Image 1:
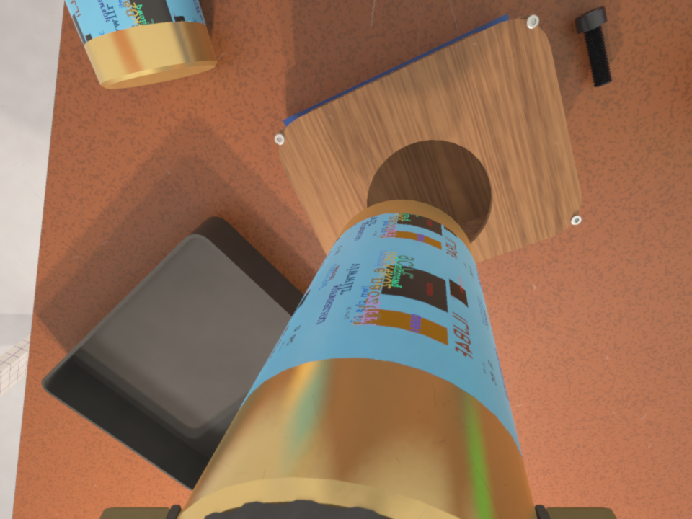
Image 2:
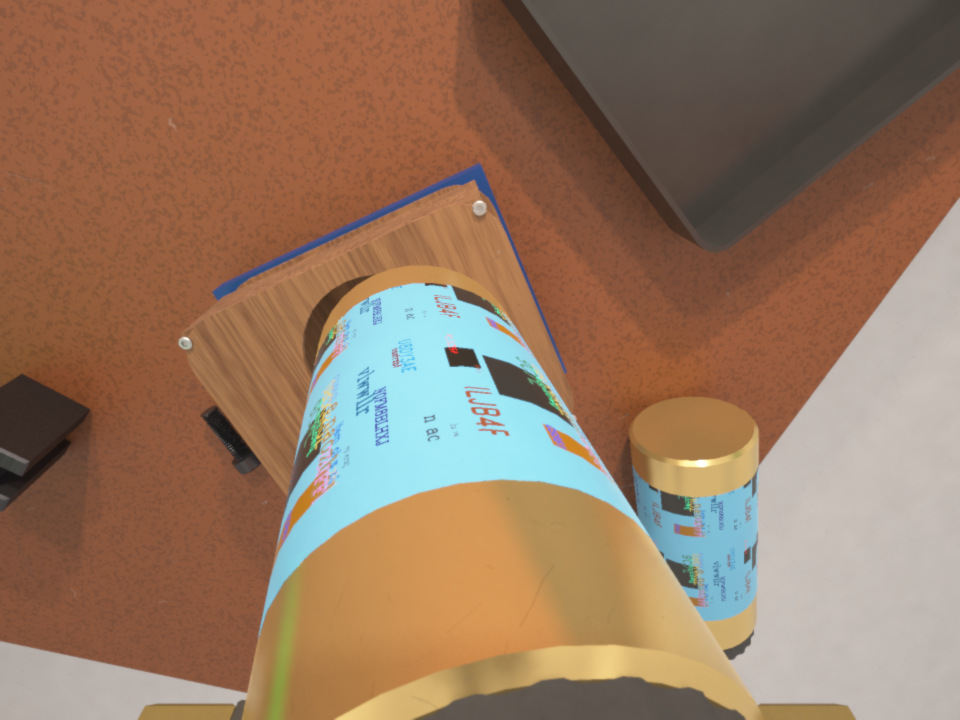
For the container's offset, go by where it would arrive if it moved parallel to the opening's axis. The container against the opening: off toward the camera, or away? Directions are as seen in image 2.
toward the camera
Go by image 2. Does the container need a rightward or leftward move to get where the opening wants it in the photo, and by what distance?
Leftward, 13 mm
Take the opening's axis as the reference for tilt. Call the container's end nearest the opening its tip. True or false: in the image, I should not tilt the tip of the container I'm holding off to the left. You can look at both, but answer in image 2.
True
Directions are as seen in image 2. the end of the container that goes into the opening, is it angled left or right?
left
